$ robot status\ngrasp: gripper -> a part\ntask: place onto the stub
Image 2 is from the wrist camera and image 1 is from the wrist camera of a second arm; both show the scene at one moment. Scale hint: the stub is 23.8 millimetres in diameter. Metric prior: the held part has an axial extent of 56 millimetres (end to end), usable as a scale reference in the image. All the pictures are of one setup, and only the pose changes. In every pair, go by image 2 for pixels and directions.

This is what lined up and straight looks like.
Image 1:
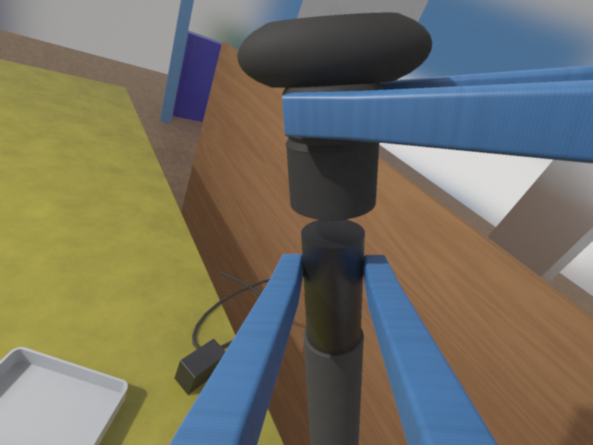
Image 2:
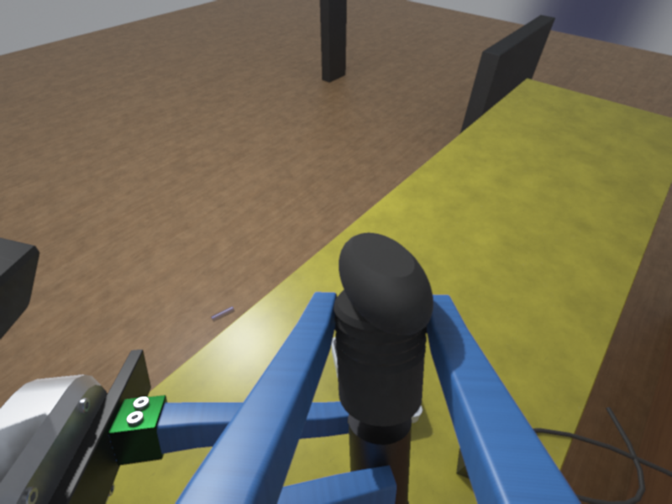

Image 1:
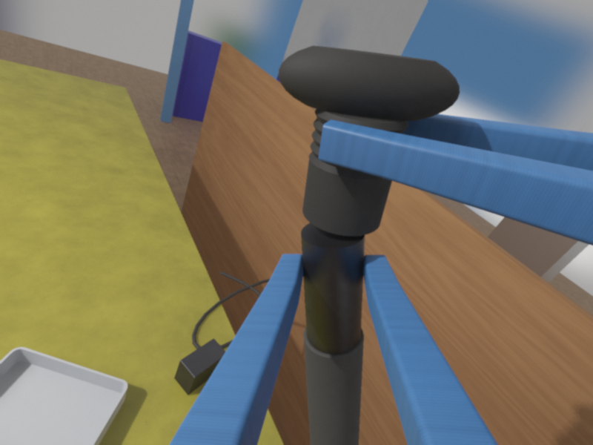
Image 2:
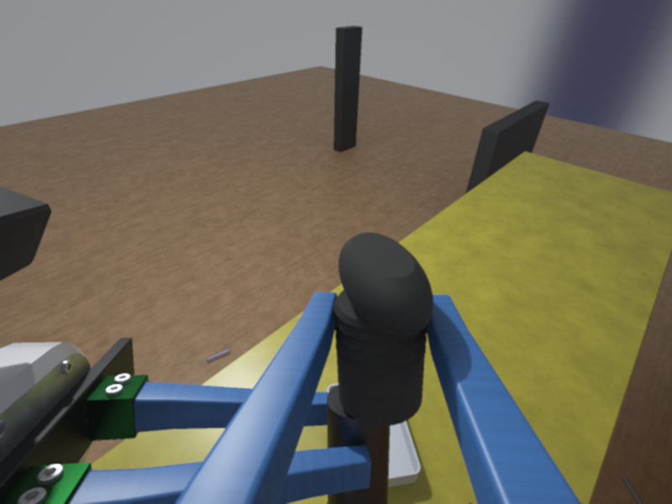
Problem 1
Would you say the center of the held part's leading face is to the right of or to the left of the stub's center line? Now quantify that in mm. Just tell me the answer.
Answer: 7.7 mm right

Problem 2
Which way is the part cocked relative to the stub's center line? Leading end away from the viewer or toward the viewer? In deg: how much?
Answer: 10° away

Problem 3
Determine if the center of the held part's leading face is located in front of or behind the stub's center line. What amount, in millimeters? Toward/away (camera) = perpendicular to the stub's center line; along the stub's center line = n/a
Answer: 1.3 mm in front

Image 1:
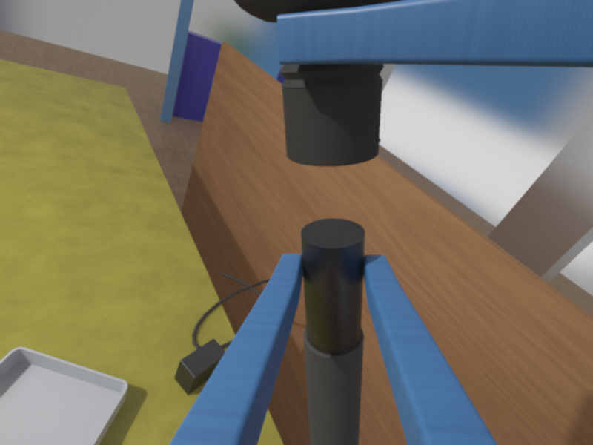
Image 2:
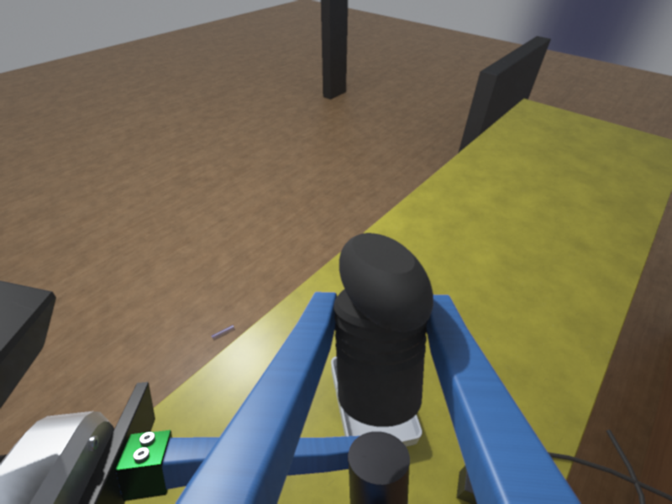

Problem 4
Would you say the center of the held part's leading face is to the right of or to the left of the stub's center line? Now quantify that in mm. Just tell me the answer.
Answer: 0.1 mm right

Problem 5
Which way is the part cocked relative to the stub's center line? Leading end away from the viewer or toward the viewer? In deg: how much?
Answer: 0°

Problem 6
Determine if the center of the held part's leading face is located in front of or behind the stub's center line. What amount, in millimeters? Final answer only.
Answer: 0.1 mm behind

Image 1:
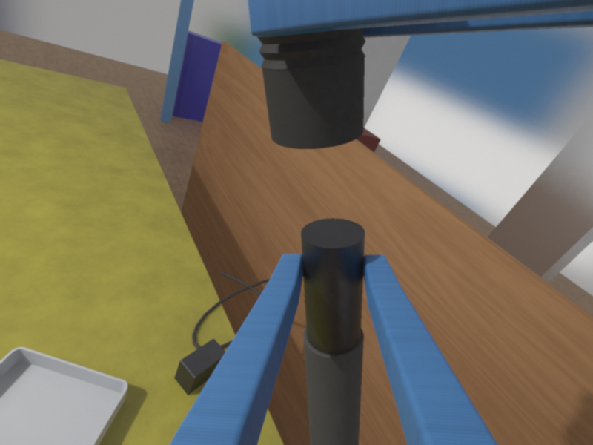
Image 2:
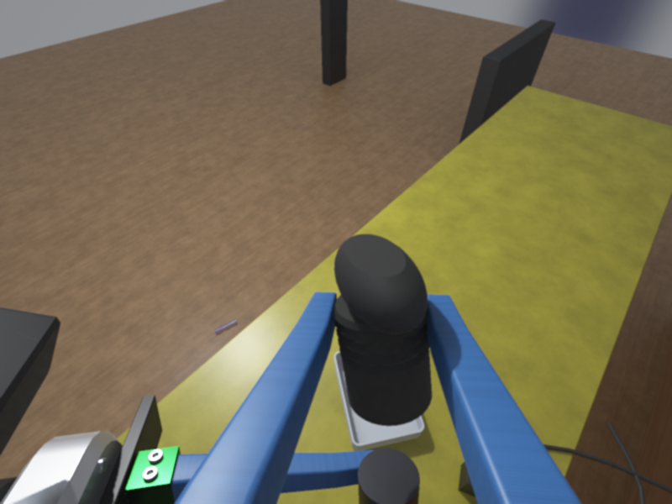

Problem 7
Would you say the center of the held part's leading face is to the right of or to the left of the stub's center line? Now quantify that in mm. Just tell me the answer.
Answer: 0.3 mm left

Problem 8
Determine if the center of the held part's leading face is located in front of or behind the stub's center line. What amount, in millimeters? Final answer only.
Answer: 5.1 mm behind

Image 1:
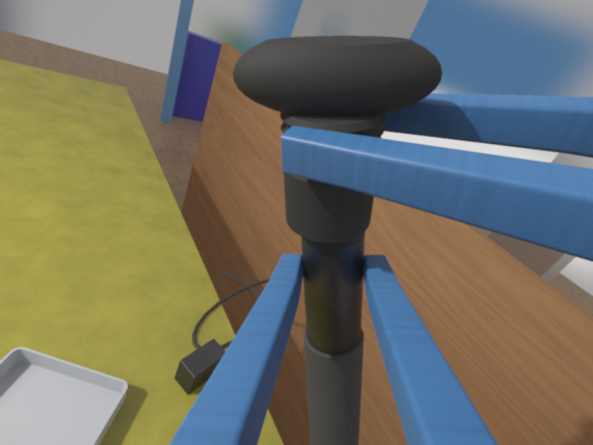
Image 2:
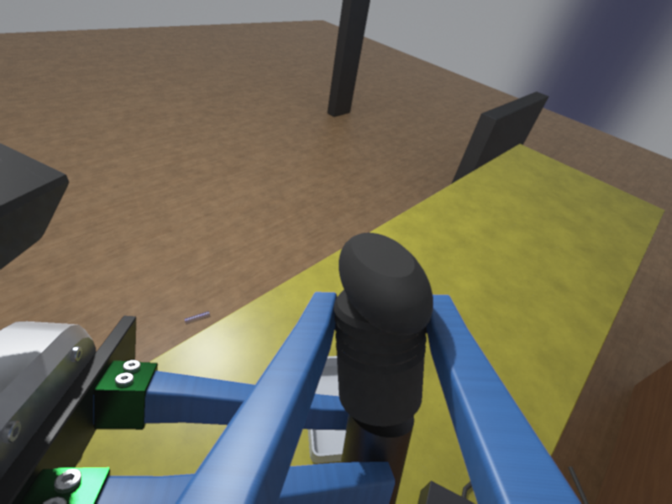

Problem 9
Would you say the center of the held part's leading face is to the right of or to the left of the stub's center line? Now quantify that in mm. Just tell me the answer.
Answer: 2.0 mm left

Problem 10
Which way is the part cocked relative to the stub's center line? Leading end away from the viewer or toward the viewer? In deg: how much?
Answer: 7° away

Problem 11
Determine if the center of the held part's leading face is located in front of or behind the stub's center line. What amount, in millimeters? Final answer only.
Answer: 1.0 mm behind
